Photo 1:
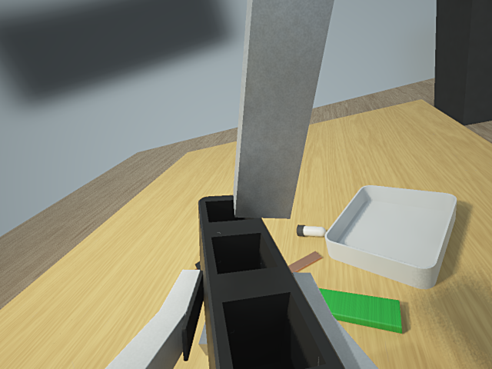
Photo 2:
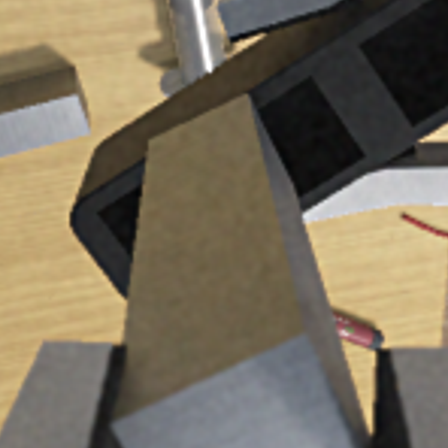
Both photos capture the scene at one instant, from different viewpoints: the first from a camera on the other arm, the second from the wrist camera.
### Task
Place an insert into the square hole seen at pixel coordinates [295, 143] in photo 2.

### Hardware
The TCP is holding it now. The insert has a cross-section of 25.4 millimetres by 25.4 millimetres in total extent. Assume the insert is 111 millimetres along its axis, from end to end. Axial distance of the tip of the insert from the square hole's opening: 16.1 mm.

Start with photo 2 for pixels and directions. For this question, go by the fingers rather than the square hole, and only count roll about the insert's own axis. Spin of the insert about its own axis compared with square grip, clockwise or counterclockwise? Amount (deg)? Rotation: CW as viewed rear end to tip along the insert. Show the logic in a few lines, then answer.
Across its tip, its midline runs from (173, 186) to (270, 140)
Square in the fingers, that would run from (167, 164) to (276, 163)
So it's rolled about 26° counterclockwise
So: 26 deg counterclockwise
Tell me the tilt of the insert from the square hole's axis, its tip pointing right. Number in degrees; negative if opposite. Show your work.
Tip at (221, 163)
50 mm back along its center line: (231, 252)
If it were straight, that would be at (220, 267)
The difference has a component of 12.6 px right
At about 5.46 px/mm, that's 12.6 / 5.46 = 2.3 mm
Its rear end leans asin(2.3 / 50) = 3° that way, so its tip points left
So: -3
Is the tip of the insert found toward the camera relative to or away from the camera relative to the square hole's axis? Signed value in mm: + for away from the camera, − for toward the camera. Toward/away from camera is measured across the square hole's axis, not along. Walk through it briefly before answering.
Photo 2: tip at (221, 163), square hole at (295, 143)
Photo 1: tip at (259, 203), square hole at (242, 250)
Let g be the gap along the axis, d the offset away from photo 2's camera, and s the offset to the right in photo 2
s ≈ -18.2 mm
In photo 2 it looks 1.4 mm out along the axis: 0.36 g + 0.93 d + 0.1 s = 1.4
In photo 1 it looks 23.1 mm out along the axis: 0.79 g + 0.16 d - 0.59 s = 23.1
Solving: g = 16.2 mm, d = -2.8 mm
So: -2.8
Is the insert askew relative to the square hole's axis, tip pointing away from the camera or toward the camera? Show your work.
If it were straight, the insert would be seen about 22° from end-on
It's seen about 19° from end-on
Its rear end leans 22 - 19 = 3° toward the camera, so its tip points away from the camera
So: away
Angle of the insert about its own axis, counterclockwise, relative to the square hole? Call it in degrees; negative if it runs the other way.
-8
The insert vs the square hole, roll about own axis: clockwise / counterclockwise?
clockwise
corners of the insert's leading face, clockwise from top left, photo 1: (233, 190), (279, 192), (290, 219), (234, 217)
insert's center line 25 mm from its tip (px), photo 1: (265, 156)
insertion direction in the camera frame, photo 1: [-0.05, 0.92, 0.38]
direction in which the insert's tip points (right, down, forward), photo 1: [-0.09, 0.90, 0.44]
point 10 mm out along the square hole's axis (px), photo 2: (298, 158)
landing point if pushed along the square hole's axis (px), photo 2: (222, 139)
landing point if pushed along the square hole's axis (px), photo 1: (257, 231)
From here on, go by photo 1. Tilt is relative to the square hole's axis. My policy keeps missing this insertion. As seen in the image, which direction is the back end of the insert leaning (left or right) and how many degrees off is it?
Right, 2 degrees
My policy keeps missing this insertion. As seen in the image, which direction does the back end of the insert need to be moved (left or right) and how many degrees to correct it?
Left, 2 degrees
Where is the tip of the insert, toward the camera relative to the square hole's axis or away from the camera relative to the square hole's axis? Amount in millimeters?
17.2 mm away
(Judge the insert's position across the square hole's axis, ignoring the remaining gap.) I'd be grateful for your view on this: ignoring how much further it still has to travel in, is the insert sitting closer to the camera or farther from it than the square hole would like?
farther
